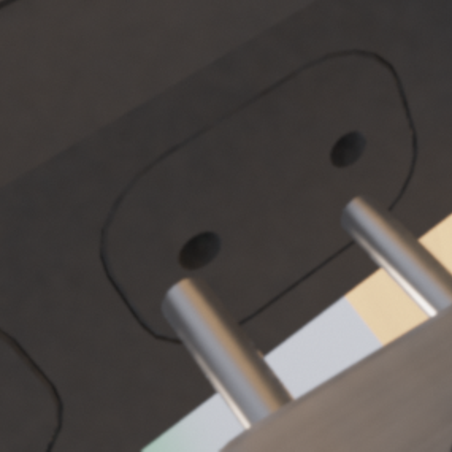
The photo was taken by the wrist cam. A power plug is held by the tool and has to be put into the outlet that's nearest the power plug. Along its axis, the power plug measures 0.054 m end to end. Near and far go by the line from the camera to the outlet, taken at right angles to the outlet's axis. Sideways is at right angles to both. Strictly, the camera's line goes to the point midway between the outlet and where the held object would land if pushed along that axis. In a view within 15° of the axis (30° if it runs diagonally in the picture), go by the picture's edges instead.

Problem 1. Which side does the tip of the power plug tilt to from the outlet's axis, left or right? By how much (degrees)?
1 degree left
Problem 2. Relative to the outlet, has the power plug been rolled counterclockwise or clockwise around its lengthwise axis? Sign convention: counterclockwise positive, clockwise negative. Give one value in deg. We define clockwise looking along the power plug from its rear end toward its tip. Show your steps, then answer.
Across its tip, its midline runs from [160, 304] to [372, 200]
Matched to the outlet, that would run from [167, 328] to [369, 177]
So it's rolled about 17° clockwise
So: -17
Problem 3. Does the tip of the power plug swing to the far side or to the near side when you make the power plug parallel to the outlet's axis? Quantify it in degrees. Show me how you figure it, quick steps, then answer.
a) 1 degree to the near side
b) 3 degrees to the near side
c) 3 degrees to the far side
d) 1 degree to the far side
If it were straight, the power plug would be seen about 50° from end-on
It's seen about 53° from end-on
Its rear end leans 53 - 50 = 3° to the far side, so its tip points to the near side
So: c
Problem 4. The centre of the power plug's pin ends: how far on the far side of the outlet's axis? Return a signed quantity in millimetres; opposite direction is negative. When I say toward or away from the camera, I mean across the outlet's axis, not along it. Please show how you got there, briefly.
Tip at [274, 248], outlet at [277, 198]
Gap along the axis ≈ 10.9 mm
Pushed straight in, it lands at [223, 185]
Its miss has a component of 43.5 px to the near side
Scale that way ≈ 6.4 px/mm
Offset = 43.5 / 6.4 = 6.8 mm
So: -6.8
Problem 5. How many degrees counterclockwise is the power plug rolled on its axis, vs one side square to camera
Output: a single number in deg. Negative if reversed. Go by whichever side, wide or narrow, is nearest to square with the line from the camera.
-27
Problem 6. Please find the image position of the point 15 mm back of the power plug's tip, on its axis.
[364, 353]
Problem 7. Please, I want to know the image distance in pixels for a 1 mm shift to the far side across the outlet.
6.1
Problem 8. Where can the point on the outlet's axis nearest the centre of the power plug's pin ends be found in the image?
[328, 258]
